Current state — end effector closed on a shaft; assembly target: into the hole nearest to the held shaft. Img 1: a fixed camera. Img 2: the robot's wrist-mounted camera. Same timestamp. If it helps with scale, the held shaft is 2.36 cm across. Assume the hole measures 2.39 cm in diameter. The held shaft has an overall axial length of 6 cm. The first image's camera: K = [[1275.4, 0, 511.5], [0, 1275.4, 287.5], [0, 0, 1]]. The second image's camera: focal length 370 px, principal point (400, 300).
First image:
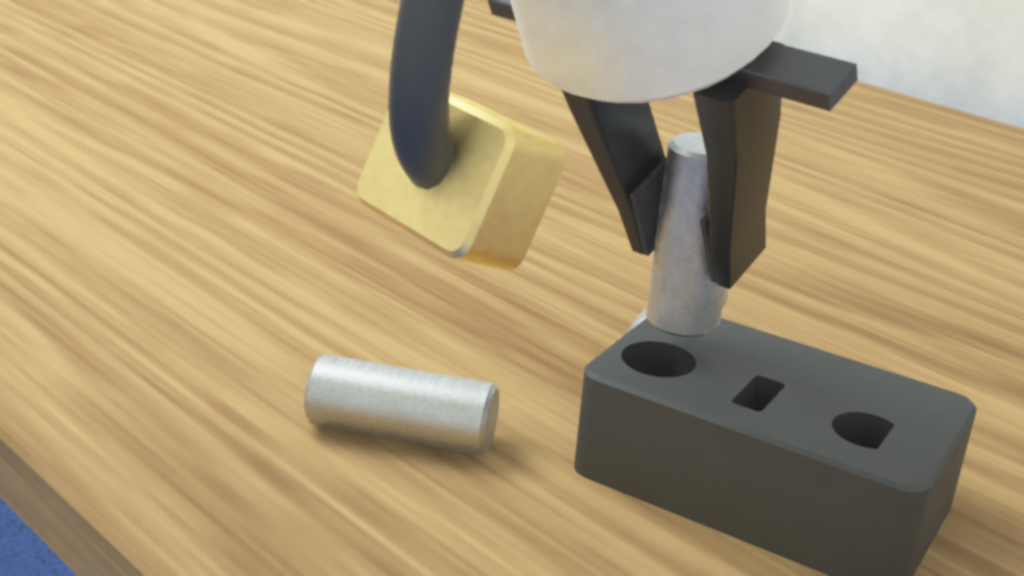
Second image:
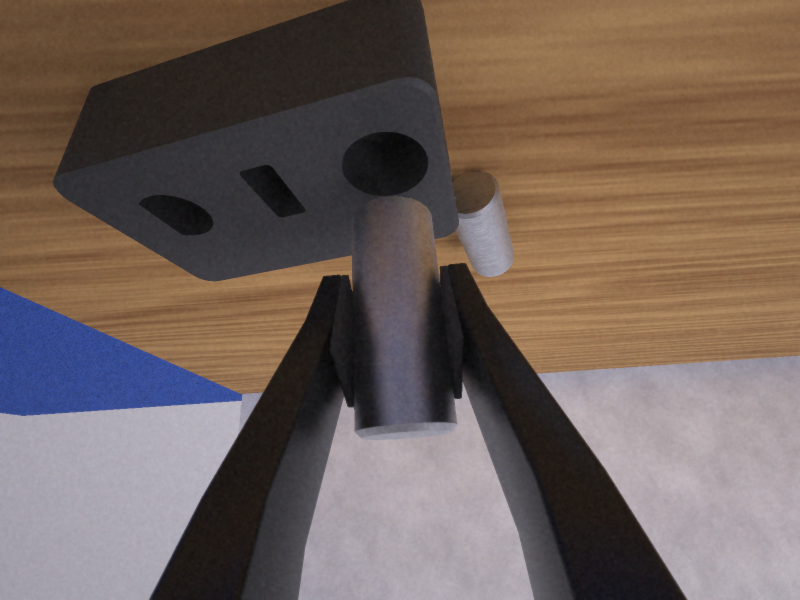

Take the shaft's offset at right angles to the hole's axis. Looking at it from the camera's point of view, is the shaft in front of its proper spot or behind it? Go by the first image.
behind
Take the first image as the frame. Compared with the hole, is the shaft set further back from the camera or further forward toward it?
Further back
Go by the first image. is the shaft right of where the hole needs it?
yes
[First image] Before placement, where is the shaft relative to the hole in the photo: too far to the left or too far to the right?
It's too far to the right.
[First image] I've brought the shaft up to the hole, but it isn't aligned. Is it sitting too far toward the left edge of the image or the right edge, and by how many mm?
The right edge, 5.7 mm
